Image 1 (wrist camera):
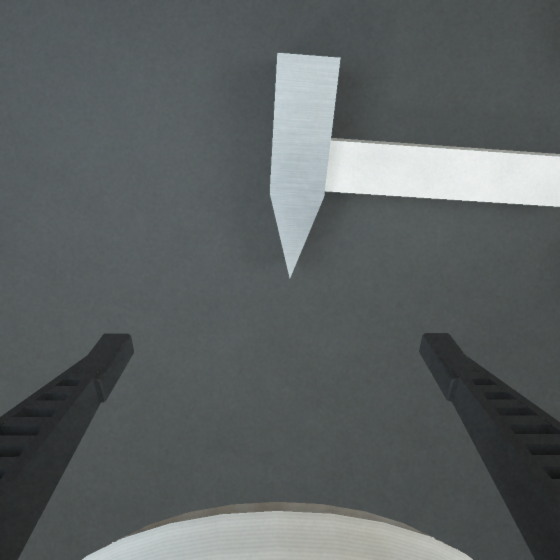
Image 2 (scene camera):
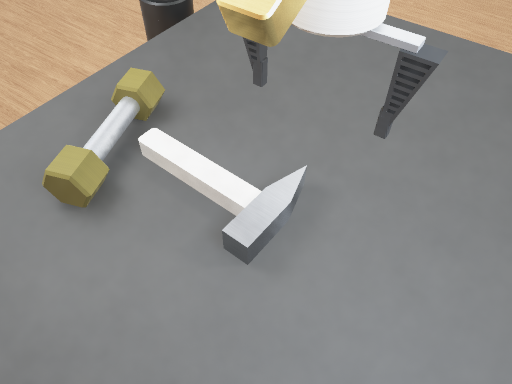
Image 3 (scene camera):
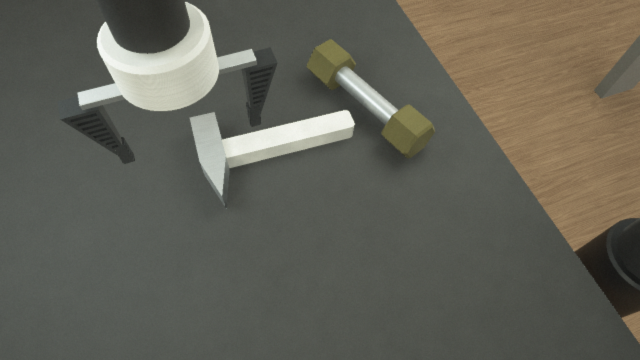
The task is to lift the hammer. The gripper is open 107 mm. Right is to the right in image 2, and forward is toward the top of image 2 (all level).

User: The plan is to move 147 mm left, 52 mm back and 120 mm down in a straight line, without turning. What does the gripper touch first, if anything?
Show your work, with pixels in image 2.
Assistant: Path of the gripper's tip: (316, 107) to (158, 236)
Height above the table: 119 mm to -2 mm
After 146 mm, a finger hits the hammer at (245, 240).
Answer: The hammer
